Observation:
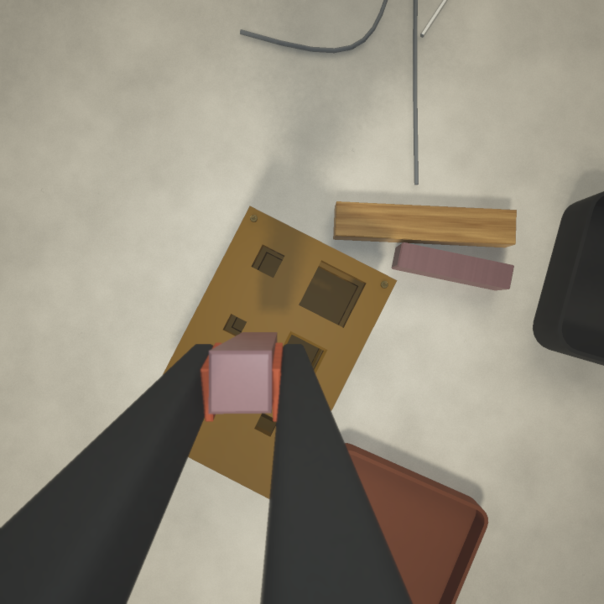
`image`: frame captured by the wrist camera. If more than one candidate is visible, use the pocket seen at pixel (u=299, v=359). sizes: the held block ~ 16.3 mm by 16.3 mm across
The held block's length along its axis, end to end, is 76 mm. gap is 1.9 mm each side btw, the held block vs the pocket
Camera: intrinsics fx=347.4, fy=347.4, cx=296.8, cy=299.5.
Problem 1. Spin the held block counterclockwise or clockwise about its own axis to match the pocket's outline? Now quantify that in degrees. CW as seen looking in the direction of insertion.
clockwise, 27°
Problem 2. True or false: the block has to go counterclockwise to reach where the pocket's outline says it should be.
False.
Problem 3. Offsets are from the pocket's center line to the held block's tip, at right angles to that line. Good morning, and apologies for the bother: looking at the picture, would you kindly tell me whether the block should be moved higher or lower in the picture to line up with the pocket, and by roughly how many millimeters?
Lower, by 8.6 mm
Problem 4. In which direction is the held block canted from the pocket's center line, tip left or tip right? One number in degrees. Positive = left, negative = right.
2
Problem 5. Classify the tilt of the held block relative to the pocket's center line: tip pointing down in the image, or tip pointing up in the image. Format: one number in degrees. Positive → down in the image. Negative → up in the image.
0
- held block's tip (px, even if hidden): (260, 349)
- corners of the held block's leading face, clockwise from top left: (244, 333), (275, 333), (275, 364), (244, 364)
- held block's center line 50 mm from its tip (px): (249, 366)
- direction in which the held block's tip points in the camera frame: [-0.04, 0.03, 1.00]
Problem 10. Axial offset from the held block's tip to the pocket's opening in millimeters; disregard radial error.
Hard to tell when looking along the axis: probably 16 to 36 mm. A look from the side would help.
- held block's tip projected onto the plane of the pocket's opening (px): (265, 343)
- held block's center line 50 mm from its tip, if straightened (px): (244, 366)
